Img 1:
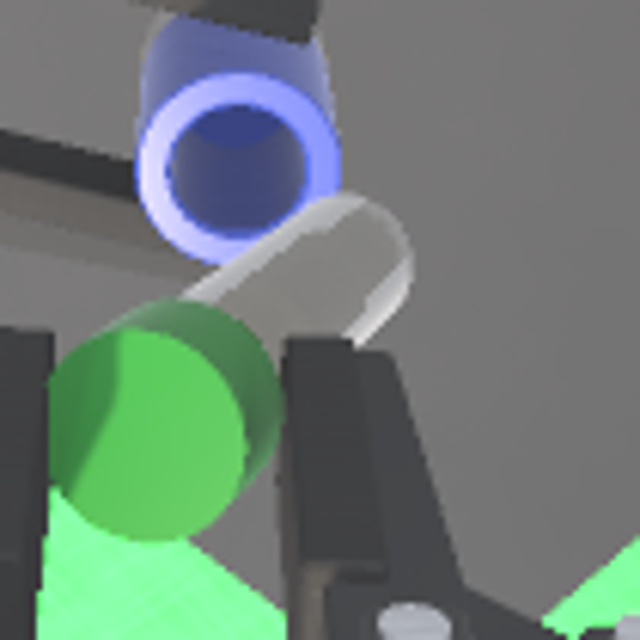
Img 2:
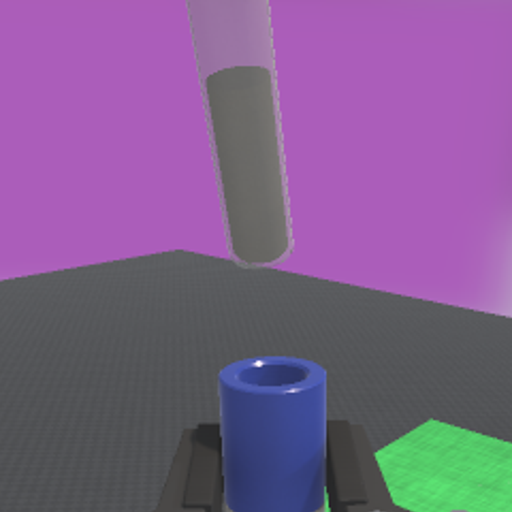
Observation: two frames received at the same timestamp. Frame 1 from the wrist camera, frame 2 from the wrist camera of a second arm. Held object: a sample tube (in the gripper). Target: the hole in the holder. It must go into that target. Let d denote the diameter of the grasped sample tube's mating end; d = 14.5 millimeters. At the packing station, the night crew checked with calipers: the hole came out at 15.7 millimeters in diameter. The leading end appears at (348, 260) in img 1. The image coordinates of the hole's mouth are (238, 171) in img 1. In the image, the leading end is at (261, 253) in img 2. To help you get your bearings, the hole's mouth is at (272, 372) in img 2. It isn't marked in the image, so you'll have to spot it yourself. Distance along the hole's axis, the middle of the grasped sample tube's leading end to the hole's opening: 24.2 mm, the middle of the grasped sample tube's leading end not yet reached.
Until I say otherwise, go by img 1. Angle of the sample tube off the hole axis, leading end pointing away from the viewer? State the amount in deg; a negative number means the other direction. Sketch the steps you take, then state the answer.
Leading end at (348, 260)
50 mm back along its center line: (208, 379)
If it were straight, that would be at (384, 485)
The difference has a component of 106.7 px toward the viewer
At about 10.37 px/mm, that's 106.7 / 10.37 = 10.3 mm
Its back end leans asin(10.3 / 50) = 12° that way, so its leading end points away from the viewer
Answer: 12
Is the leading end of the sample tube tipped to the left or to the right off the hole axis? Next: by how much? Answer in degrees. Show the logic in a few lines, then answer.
Leading end at (348, 260)
50 mm back along its center line: (208, 379)
If it were straight, that would be at (384, 485)
The difference has a component of 163.8 px to the left
At about 11.58 px/mm, that's 163.8 / 11.58 = 14.1 mm
Its back end leans asin(14.1 / 50) = 16° that way, so its leading end points to the right
Answer: 16° right
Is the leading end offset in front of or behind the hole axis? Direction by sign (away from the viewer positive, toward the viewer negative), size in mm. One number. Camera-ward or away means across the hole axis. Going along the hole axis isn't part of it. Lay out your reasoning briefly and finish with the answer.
Img 1: leading end at (348, 260), hole at (238, 171)
Img 2: leading end at (261, 253), hole at (272, 372)
Let g be the gap along the axis, d the offset away from img 1's camera, and s the offset to the right in img 1
s ≈ 11.2 mm
In img 1 it looks 10.0 mm out along the axis: 0.35 g + 0.93 d - 0.06 s = 10.0
In img 2 it looks 26.6 mm out along the axis: 0.94 g + 0.12 d + 0.31 s = 26.6
Solving: g = 24.3 mm, d = 2.3 mm
Answer: 2.3
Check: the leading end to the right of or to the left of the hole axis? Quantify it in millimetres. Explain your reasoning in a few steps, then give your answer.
Leading end at (348, 260), hole at (238, 171)
Gap along the axis ≈ 24.2 mm
Pushed straight in, it lands at (335, 179)
Its miss has a component of 95.6 px to the right
Scale that way ≈ 8.55 px/mm
Offset = 95.6 / 8.55 = 11.2 mm
Answer: 11.2 mm right
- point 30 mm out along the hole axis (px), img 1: (243, 273)
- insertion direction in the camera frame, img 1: [0.01, -0.43, 0.90]
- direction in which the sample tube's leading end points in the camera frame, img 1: [0.32, -0.25, 0.91]
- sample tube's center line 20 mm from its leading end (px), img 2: (249, 167)
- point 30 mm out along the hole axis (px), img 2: (269, 235)
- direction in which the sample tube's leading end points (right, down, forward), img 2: [0.10, 0.71, 0.70]
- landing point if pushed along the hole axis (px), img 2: (264, 357)
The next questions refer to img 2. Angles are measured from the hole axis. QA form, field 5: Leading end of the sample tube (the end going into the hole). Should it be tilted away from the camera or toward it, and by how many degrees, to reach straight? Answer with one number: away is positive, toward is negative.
-20°
